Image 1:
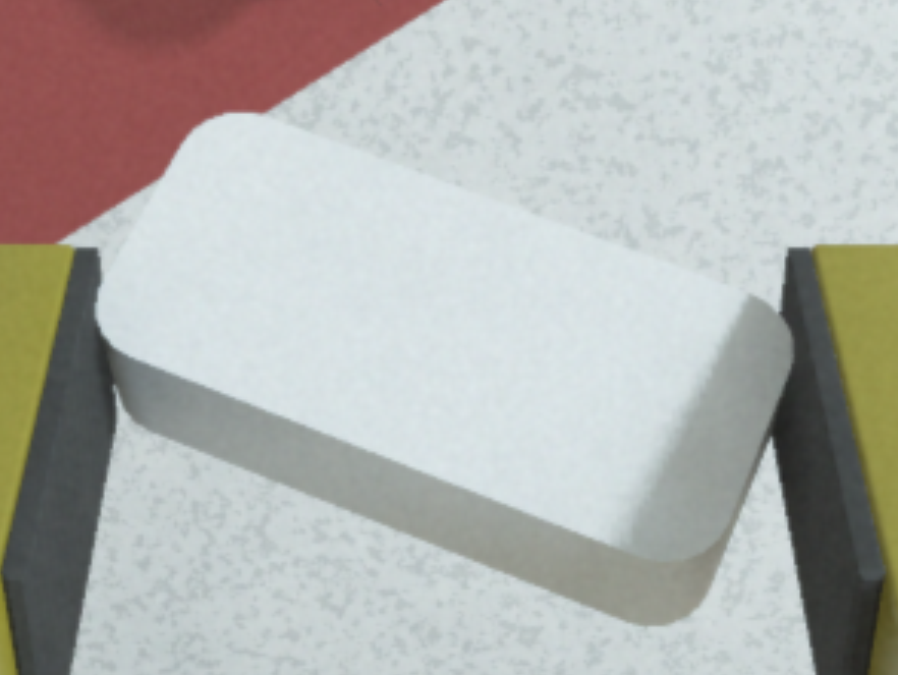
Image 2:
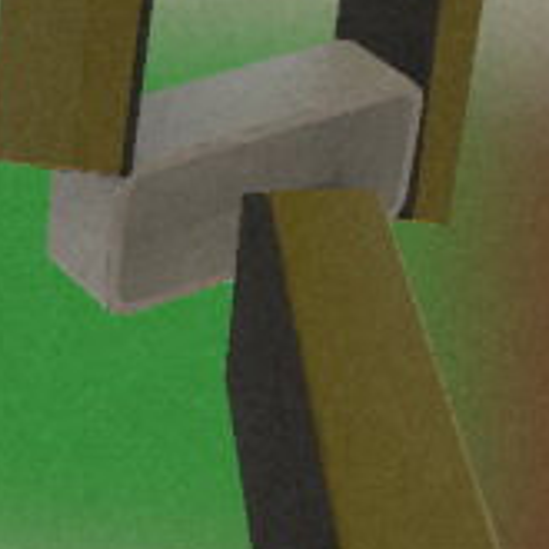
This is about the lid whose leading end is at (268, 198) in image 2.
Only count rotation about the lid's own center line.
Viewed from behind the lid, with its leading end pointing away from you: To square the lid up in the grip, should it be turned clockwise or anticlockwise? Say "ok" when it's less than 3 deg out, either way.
Anticlockwise
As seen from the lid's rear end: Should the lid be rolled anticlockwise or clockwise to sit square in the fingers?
Anticlockwise
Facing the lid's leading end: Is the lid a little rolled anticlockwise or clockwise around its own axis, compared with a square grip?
Anticlockwise
